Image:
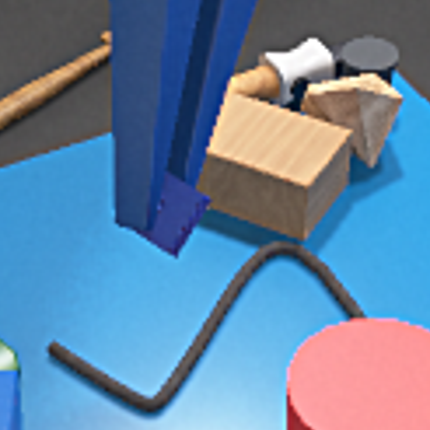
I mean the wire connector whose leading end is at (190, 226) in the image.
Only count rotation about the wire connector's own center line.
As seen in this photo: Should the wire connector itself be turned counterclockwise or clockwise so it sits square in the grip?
counterclockwise
